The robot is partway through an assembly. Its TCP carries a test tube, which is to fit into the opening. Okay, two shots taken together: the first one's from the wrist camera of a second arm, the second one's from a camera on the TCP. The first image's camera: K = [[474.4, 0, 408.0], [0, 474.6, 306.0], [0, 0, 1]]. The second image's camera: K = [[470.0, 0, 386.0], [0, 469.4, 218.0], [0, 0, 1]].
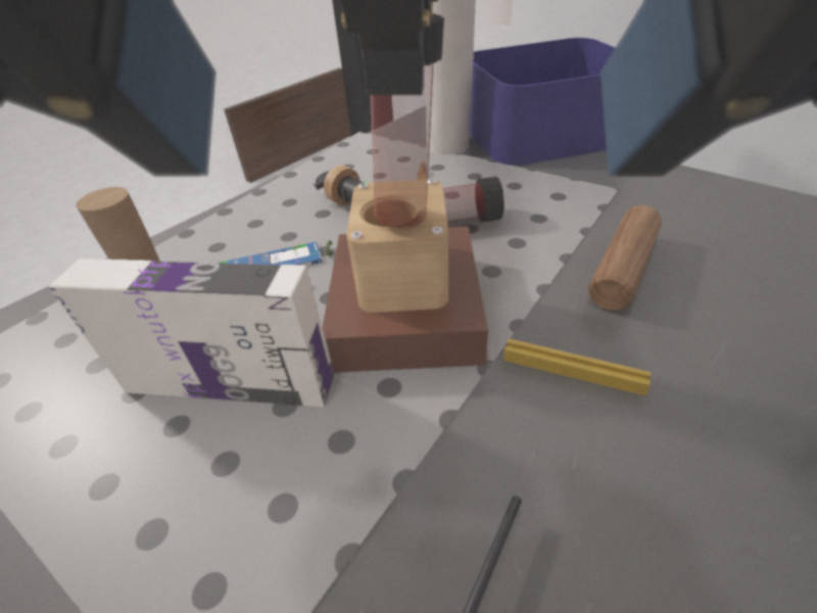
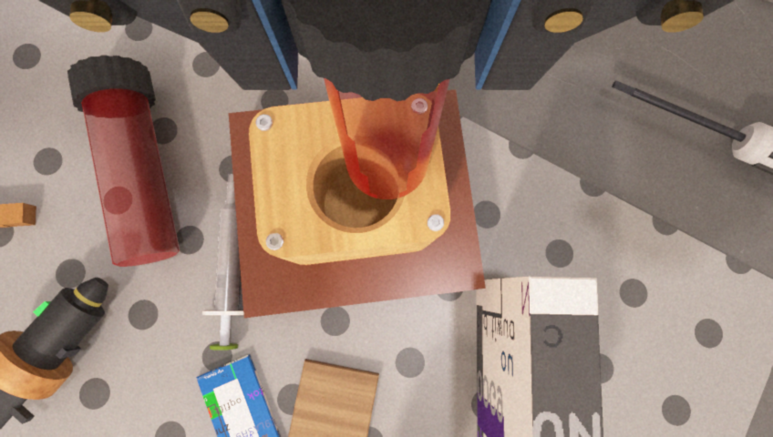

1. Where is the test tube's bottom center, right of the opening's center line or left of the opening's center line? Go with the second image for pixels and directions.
right
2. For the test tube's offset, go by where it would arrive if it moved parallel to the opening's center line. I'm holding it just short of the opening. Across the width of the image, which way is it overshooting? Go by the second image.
To the right.
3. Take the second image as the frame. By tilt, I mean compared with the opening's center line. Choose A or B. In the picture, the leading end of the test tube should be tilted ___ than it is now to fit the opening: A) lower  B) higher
B
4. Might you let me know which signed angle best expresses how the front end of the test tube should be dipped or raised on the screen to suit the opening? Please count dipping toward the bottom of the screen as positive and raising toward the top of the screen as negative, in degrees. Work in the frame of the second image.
-5°
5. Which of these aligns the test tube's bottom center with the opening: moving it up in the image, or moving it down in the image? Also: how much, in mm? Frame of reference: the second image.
down, 7 mm
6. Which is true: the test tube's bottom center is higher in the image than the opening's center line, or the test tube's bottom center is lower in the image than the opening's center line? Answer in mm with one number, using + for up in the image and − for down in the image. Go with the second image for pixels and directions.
7
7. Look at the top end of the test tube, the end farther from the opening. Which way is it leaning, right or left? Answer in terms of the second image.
Left
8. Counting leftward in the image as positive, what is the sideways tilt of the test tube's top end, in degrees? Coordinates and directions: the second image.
2°
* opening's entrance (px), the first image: (390, 210)
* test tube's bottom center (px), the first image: (400, 215)
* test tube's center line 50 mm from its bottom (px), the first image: (401, 116)
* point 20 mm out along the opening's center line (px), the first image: (386, 175)
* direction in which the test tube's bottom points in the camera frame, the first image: [-0.02, 0.76, 0.65]
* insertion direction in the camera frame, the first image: [0.06, 0.75, 0.66]
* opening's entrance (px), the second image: (356, 183)
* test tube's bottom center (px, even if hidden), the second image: (387, 161)
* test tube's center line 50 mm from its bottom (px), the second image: (386, 83)
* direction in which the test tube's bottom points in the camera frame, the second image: [0.00, 0.22, 0.97]
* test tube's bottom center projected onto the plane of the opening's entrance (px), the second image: (387, 163)
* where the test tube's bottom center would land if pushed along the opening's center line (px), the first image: (400, 220)
